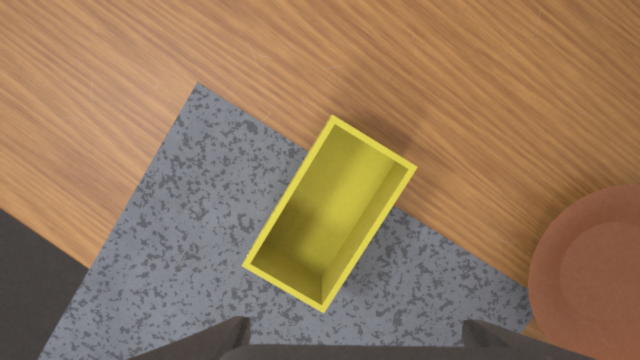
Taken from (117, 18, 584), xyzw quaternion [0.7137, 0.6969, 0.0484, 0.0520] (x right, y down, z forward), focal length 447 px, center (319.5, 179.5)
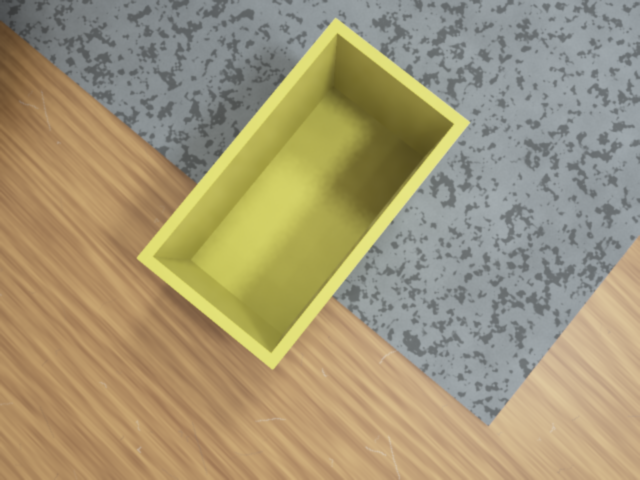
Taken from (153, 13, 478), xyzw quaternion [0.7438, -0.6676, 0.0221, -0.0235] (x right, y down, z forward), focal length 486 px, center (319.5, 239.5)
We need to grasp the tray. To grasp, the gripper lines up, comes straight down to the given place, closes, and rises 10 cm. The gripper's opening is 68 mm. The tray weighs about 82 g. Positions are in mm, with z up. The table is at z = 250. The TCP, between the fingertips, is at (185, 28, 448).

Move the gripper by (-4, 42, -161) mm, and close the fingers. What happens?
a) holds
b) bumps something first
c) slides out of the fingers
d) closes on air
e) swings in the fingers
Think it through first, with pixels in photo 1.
Open fingertips: (350, 210) and (450, 211)
Their height above the table: 37 mm
Way in: clear.
The fingers overlap it by 18 mm from their tips.
Width at the pads: 10 mm
Once gripped, the pads press on it head-on.
Weight: about 82 g
Center of mass: (327, 207), 35 mm horizontally from the middle of where it's gripped
The pads can hold that.
Answer: a

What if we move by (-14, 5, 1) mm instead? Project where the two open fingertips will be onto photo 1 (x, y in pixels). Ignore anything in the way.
(264, 287) and (479, 290)

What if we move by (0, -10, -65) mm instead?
(251, 262) and (396, 264)
